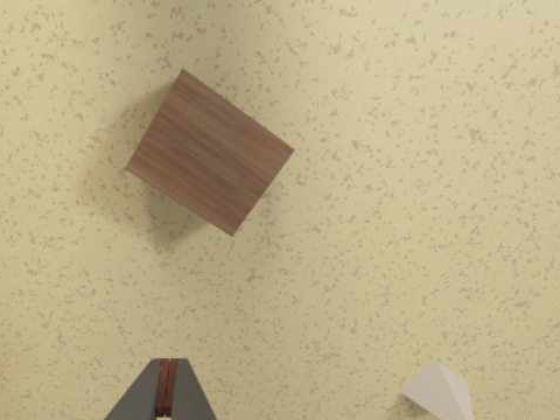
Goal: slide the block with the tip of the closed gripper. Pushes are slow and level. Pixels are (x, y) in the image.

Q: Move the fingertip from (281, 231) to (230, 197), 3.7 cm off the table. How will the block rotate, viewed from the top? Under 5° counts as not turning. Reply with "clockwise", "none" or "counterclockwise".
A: clockwise
